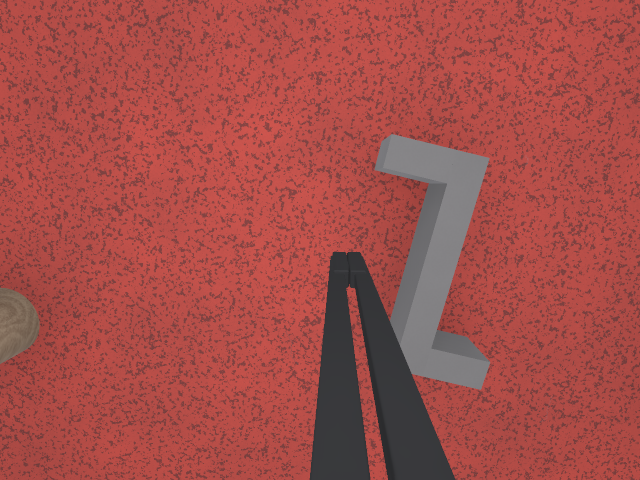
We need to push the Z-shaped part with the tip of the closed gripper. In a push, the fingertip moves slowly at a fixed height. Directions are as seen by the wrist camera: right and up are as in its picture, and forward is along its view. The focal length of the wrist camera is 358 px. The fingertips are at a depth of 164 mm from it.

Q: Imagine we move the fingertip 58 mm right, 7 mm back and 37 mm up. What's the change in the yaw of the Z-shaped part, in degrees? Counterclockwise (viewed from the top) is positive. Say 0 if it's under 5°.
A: -18
